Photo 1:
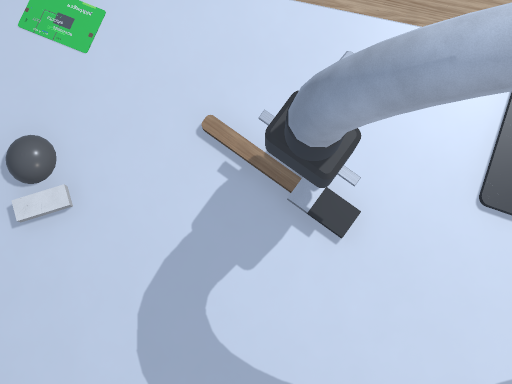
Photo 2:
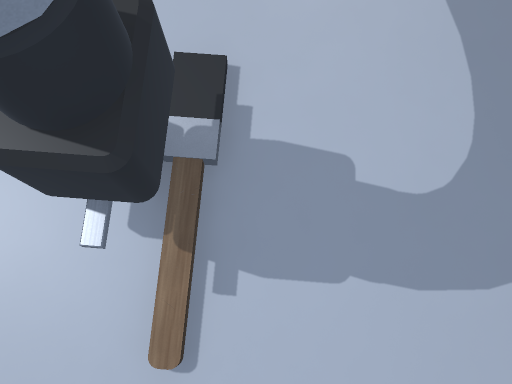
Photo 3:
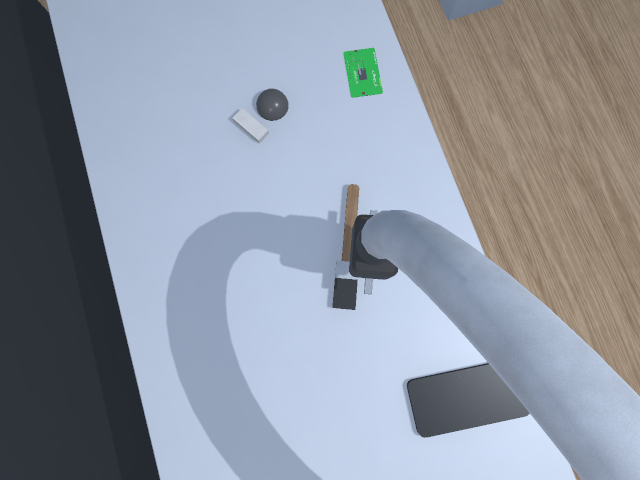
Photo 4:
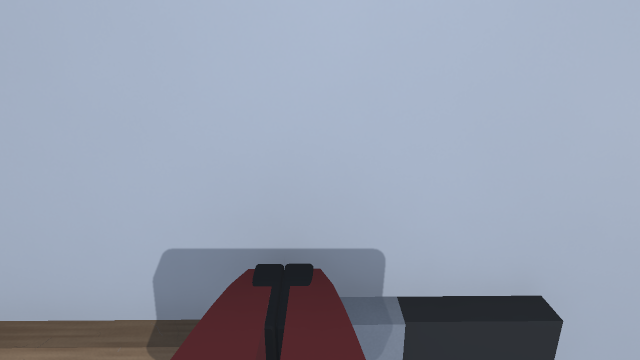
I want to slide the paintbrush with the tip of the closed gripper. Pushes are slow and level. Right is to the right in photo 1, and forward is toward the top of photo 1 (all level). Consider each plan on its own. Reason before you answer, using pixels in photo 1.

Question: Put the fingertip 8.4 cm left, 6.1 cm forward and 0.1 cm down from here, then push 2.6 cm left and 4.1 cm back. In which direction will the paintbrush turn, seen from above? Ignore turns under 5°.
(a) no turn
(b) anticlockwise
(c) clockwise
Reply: Center of mass: [288, 180]
Path: [227, 107] to [203, 144]
Looking along the push, its line passes 9.9 cm right of the center of mass.
Pushing on the right turns it counterclockwise.
Answer: b

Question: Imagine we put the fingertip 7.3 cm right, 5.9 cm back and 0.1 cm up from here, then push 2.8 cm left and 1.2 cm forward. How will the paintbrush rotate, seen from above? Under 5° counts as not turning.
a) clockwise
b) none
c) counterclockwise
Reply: Center of mass: [288, 180]
Path: [375, 216] to [348, 204]
The line of the push goes through the center of mass.
That leaves almost no lever to turn it.
Answer: b

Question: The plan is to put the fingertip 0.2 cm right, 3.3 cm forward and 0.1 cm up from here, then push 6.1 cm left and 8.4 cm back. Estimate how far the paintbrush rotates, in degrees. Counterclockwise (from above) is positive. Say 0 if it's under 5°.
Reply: Center of mass: [288, 180]
Path: [306, 132] to [249, 209]
Looking along the push, its line passes 1.5 cm right of the center of mass.
Pushing on the right turns it counterclockwise.
Answer: 37

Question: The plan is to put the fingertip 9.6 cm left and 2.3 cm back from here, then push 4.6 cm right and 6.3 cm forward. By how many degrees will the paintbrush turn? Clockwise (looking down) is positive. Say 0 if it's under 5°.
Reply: Center of mass: [288, 180]
Path: [215, 183] to [258, 126]
Looking along the push, its line passes 6.0 cm left of the center of mass.
Pushing on the left turns it clockwise.
Answer: 24
